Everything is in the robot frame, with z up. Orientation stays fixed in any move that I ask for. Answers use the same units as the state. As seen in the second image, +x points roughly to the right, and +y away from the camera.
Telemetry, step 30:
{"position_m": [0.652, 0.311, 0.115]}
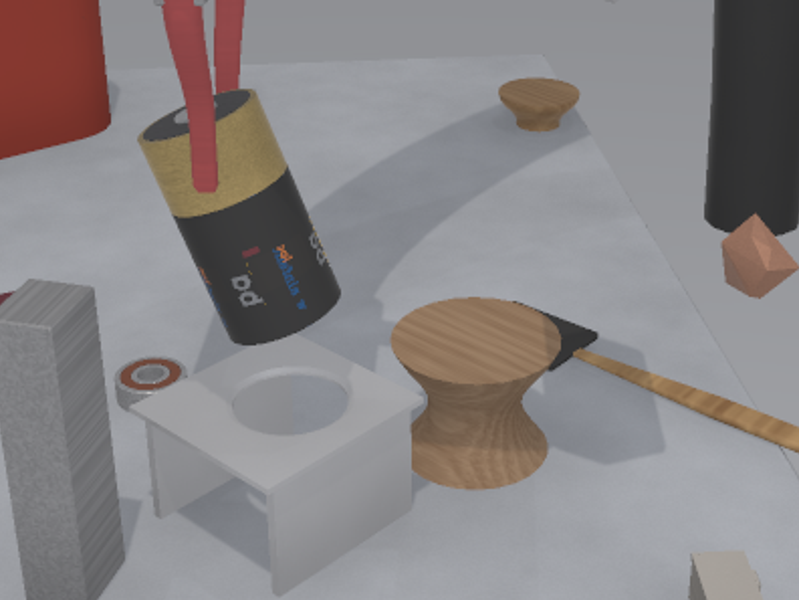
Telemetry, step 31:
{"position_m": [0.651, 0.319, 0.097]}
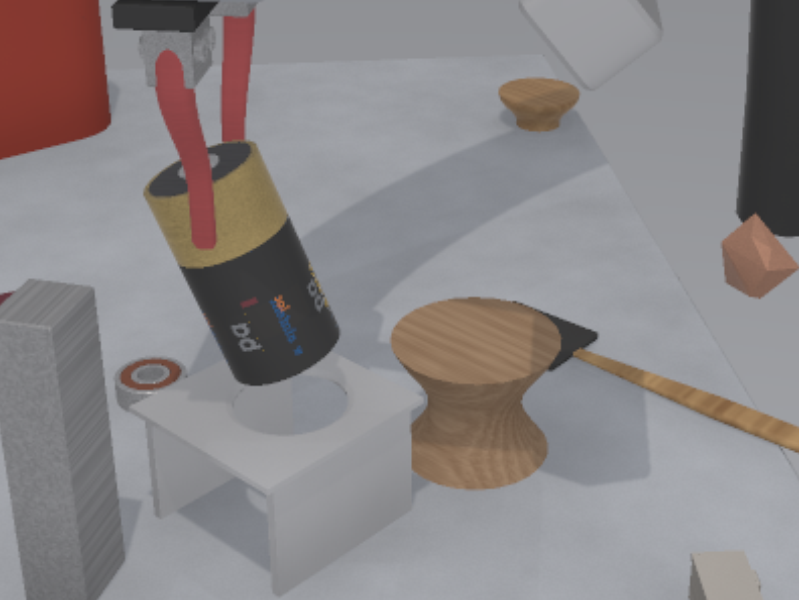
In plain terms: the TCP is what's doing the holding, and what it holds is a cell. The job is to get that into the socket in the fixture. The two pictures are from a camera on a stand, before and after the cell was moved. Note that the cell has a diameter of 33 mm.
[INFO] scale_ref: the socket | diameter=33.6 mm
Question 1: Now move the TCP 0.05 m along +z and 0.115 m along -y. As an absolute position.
[0.651, 0.204, 0.147]

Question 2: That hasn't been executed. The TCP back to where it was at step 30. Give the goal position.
[0.652, 0.311, 0.115]
